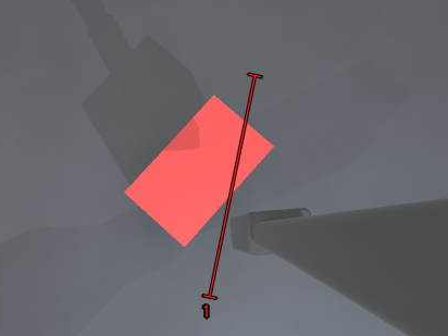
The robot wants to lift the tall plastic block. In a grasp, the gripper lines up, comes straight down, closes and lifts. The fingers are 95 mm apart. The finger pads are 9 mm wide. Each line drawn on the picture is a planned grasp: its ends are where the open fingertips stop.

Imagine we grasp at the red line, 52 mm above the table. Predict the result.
It slips out as the fingers close.
